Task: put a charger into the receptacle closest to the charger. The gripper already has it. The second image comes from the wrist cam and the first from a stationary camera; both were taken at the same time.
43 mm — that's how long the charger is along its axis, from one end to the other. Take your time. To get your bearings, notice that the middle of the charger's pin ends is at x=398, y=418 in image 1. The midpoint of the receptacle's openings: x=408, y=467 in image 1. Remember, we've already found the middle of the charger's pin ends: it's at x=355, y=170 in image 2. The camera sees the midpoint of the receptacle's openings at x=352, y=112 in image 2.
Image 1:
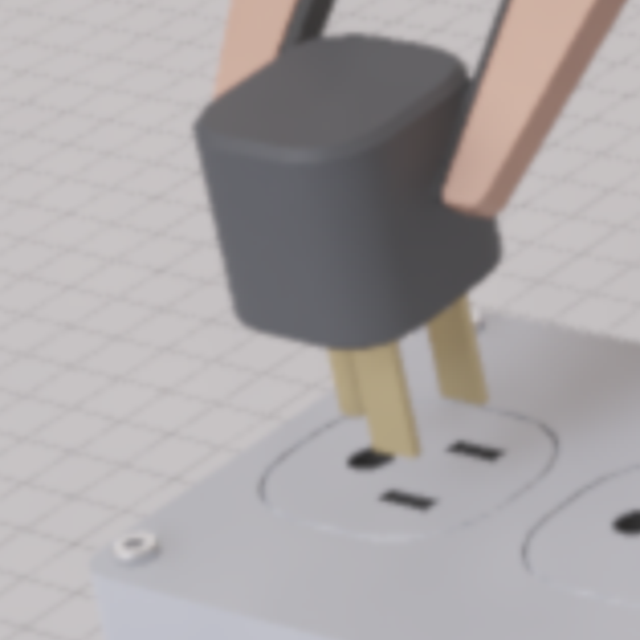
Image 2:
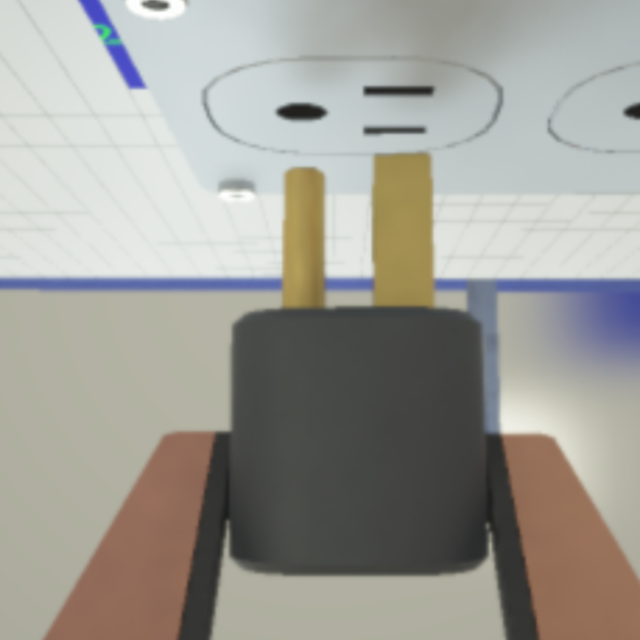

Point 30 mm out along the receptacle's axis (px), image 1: x=367, y=239
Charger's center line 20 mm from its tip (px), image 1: x=366, y=269
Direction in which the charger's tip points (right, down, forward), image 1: [0.16, 0.89, 0.44]
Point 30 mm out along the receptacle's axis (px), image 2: x=352, y=370
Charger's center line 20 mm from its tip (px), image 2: x=356, y=343
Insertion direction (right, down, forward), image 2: [0.01, -0.98, 0.21]
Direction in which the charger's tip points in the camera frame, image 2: [0.00, -0.99, 0.17]
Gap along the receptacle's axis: 6.8 mm
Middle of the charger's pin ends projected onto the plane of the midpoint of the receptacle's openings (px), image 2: x=355, y=113
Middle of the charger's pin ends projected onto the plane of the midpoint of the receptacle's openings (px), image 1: x=407, y=470
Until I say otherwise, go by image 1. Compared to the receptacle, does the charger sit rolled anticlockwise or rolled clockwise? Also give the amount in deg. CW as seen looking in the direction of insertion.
0 deg
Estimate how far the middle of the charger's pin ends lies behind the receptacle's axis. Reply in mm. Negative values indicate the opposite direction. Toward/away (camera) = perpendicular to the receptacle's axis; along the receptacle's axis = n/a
-0.6
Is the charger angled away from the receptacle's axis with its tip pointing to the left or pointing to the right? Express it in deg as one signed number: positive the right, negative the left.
+1
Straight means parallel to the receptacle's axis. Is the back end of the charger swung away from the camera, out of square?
No
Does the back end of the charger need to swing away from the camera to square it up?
Yes
